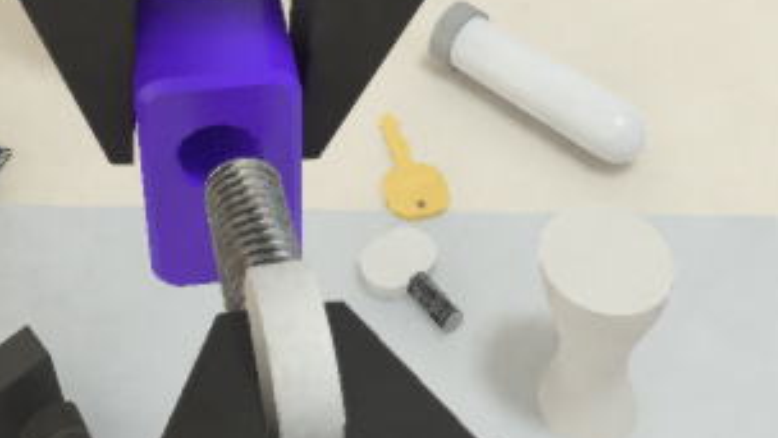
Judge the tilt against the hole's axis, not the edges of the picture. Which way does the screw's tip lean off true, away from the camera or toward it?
Away
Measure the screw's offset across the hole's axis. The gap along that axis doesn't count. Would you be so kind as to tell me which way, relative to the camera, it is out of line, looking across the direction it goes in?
Away from the camera
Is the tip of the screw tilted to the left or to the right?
The tip is tilted to the left.
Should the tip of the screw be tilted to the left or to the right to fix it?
The tip should be tilted to the right.
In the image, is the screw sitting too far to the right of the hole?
Yes
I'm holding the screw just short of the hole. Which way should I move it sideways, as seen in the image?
Left.
